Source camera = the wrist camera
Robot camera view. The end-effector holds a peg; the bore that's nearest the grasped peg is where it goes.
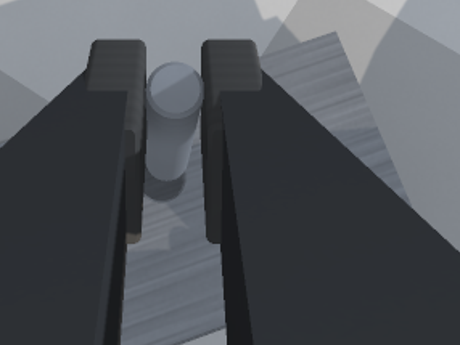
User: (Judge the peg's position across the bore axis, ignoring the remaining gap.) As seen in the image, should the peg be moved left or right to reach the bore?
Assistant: Left
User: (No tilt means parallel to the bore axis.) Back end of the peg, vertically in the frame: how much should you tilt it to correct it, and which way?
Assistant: 2.0°, up
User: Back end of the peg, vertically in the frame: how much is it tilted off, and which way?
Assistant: 2.0°, down
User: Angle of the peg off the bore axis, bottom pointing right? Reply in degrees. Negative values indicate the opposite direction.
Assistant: -1.6
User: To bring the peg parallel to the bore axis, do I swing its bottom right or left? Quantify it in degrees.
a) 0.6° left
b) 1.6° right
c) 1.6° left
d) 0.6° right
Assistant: b
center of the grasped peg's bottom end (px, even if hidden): (166, 160)
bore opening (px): (161, 177)
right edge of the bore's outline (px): (183, 177)
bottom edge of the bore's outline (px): (161, 200)
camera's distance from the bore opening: 16.8 cm
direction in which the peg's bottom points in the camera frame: [-0.03, 0.31, 0.95]
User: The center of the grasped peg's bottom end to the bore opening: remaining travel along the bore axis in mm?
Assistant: Unclear when looking along the axis: probably 0 to 18 mm. A look from the side would settle it.
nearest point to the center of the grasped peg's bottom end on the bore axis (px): (160, 162)
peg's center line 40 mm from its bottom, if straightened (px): (164, 90)
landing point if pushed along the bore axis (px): (167, 175)
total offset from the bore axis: 1 mm
